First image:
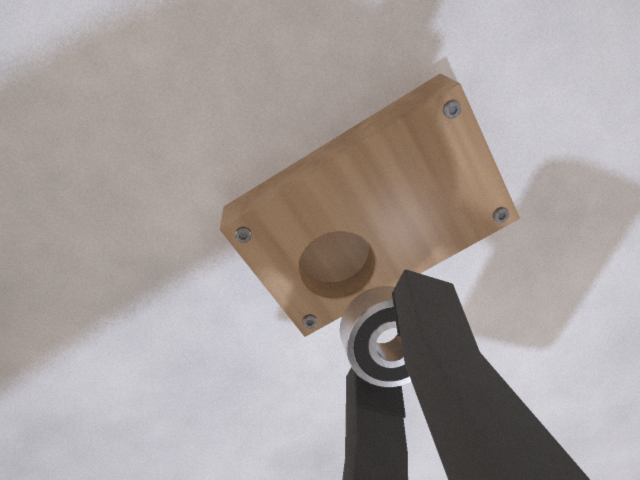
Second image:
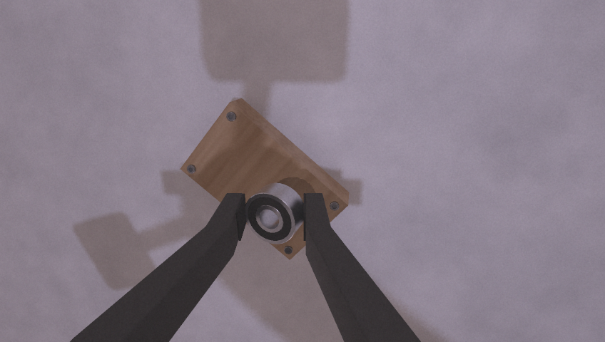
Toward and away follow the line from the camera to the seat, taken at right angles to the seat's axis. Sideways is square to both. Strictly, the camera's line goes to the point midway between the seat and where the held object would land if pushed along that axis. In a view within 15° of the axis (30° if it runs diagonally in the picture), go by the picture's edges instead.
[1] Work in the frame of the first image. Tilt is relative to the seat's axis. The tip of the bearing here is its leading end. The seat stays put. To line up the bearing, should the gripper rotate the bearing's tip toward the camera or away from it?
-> Rotate the tip 12° toward the camera.
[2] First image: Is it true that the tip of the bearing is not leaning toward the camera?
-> Yes
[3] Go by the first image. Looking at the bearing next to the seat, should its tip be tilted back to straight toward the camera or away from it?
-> Its tip should be tilted back toward the camera.
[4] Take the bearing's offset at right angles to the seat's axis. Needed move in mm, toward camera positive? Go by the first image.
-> 5.3 mm
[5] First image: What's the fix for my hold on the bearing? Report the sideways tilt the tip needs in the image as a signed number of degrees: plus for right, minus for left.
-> 5°
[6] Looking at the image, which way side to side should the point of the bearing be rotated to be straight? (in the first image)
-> Right
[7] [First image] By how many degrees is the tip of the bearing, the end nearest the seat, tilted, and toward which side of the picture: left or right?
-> 5° to the left
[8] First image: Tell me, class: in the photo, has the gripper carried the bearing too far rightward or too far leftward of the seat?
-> It has carried it too far rightward.
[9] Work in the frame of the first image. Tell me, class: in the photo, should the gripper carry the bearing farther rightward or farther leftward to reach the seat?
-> It should carry it farther leftward.
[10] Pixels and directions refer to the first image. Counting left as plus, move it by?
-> 8.1 mm
